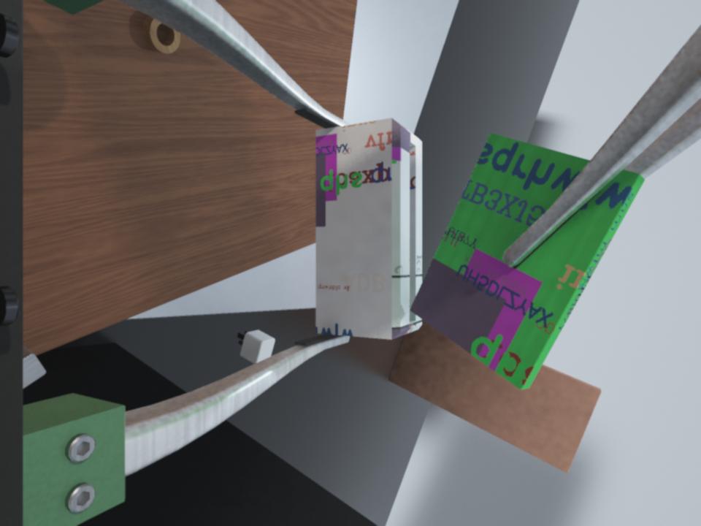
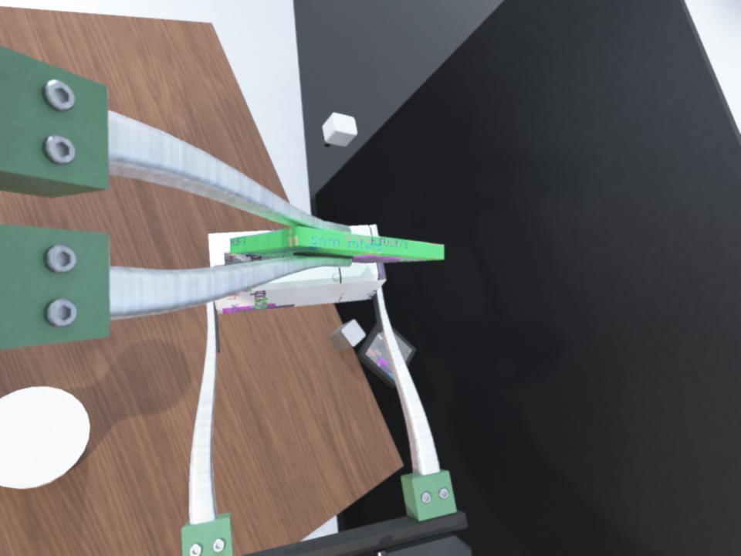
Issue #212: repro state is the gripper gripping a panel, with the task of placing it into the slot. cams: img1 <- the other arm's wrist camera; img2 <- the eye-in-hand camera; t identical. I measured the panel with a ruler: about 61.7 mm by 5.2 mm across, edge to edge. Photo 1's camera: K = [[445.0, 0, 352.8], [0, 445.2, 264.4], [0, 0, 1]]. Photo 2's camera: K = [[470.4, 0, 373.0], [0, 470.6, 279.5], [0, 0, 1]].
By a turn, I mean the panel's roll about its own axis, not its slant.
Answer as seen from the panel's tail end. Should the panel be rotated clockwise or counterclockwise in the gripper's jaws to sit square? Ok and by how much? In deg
counterclockwise, 2 degrees
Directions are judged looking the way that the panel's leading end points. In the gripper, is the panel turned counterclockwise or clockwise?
clockwise
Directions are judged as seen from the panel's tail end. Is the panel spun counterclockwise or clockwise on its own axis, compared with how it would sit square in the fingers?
clockwise
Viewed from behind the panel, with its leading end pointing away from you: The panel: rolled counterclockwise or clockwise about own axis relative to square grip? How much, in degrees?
clockwise, 2 degrees
